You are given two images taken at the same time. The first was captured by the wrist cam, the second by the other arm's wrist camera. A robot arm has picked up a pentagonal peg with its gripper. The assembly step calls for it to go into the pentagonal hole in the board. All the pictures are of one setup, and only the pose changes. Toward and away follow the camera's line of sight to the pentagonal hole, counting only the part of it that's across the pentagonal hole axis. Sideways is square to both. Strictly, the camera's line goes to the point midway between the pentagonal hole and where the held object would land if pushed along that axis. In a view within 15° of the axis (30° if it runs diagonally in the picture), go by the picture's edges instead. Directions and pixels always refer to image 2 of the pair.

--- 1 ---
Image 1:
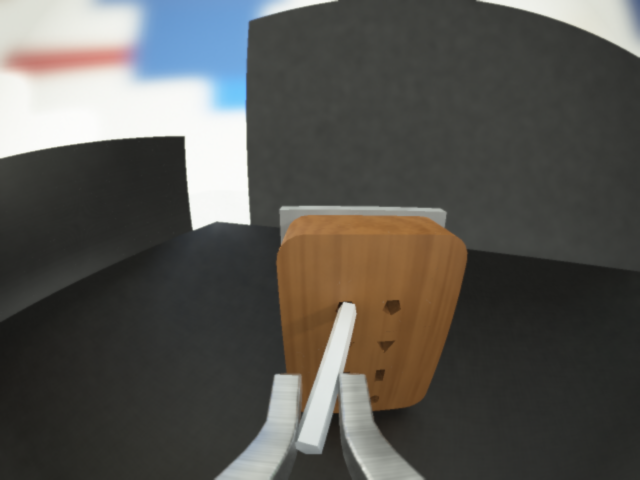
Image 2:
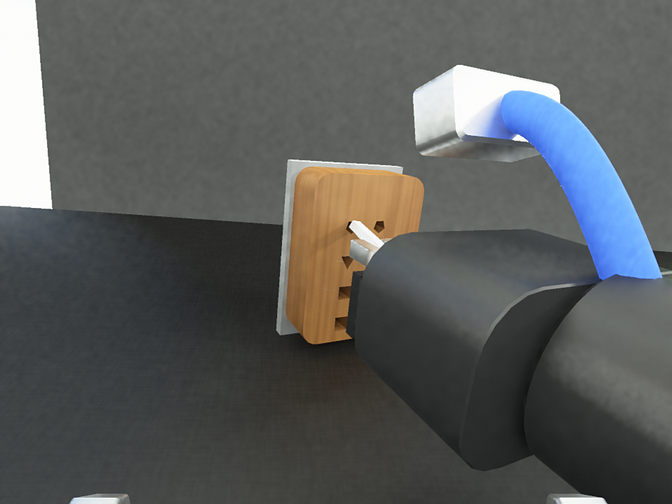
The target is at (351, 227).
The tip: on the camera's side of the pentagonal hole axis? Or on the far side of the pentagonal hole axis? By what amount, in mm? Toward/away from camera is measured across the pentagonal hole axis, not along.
0 mm

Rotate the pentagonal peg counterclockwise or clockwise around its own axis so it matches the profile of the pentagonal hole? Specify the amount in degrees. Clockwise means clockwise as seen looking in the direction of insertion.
Counterclockwise, 7°

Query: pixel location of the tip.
(355, 226)

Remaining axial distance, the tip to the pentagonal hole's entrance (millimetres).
2 mm

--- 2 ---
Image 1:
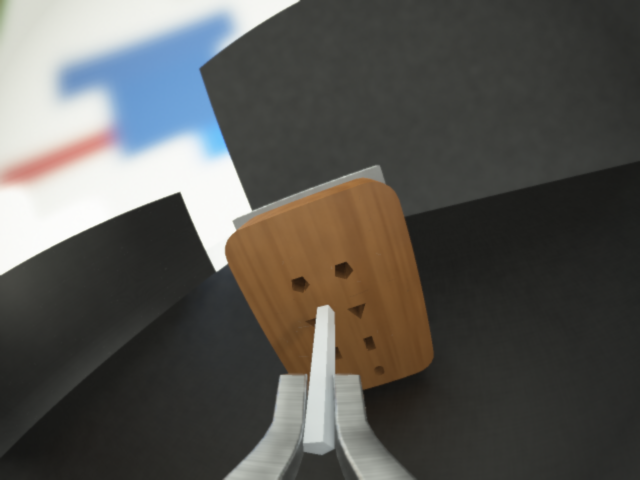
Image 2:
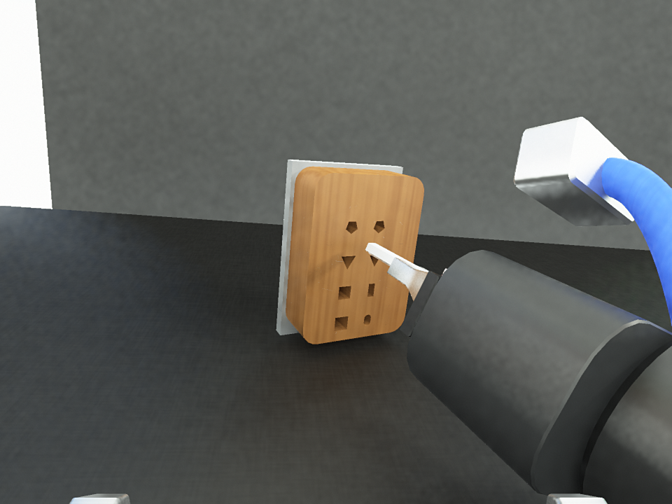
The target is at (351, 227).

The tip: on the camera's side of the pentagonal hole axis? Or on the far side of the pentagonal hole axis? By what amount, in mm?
Far side, 12 mm

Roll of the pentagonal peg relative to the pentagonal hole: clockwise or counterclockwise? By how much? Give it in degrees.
Clockwise, 3°

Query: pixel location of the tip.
(370, 248)

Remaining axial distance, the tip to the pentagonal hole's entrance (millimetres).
12 mm
